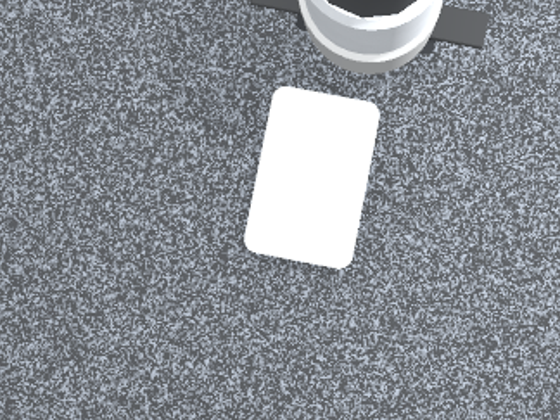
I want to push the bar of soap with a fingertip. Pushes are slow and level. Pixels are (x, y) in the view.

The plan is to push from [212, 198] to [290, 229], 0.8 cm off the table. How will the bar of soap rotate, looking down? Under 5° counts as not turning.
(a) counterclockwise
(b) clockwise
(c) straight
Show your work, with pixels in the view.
In the view, it goes mostly right.
The center of mass is at [313, 177].
The push's line passes below the center of mass.
Pushing right, below the center of mass, turns it counterclockwise.
Answer: a
